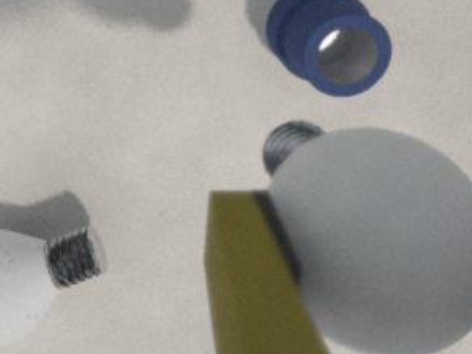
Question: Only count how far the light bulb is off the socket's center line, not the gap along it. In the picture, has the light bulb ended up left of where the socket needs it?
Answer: Yes
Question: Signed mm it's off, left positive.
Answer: 21.1 mm
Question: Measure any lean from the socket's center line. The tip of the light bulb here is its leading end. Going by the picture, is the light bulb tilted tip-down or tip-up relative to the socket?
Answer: tip-down
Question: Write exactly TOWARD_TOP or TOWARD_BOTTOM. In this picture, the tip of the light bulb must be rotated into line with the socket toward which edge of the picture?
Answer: TOWARD_TOP
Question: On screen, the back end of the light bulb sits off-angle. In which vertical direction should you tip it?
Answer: Down
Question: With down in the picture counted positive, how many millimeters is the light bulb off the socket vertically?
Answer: 9.6 mm
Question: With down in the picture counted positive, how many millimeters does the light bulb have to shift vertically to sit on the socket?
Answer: -9.6 mm
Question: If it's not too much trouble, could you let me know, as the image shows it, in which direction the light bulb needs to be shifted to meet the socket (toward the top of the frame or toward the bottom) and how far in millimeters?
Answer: Toward the top of the frame, 9.6 mm
